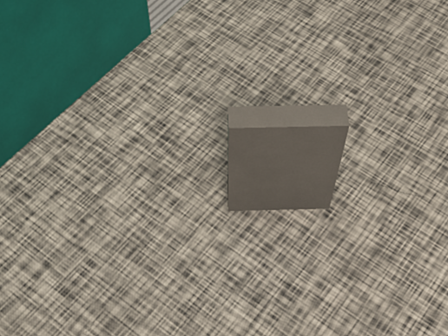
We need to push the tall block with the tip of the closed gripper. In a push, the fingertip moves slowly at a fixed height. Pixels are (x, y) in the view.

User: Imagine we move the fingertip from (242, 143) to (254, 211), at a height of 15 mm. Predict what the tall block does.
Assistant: It slides, and turns counterclockwise by about 45° (seen from above).
